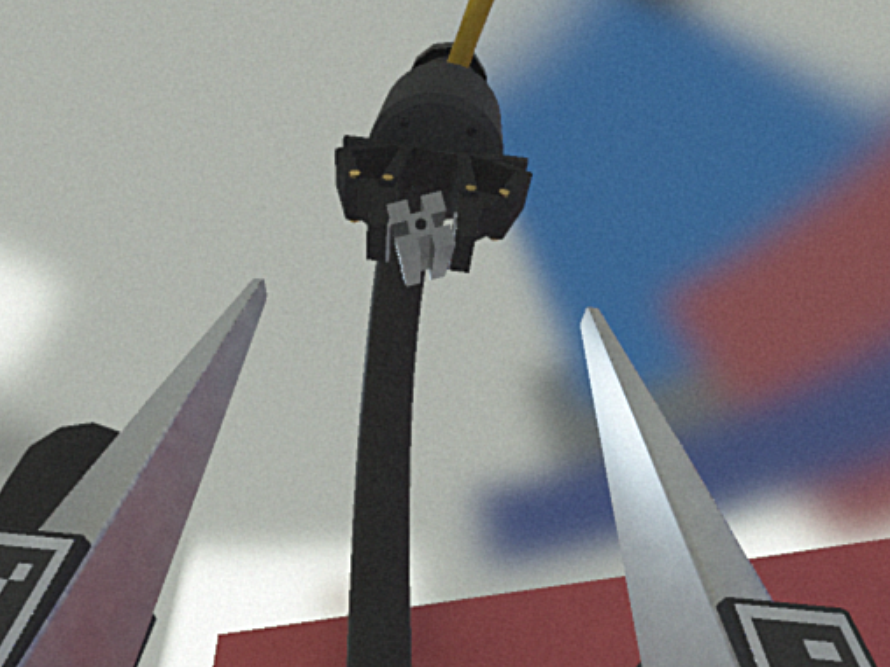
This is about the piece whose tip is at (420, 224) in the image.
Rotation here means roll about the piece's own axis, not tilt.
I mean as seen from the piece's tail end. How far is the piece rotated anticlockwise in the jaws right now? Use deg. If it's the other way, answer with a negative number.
-22
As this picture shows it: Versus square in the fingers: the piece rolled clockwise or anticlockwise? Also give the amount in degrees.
22° anticlockwise
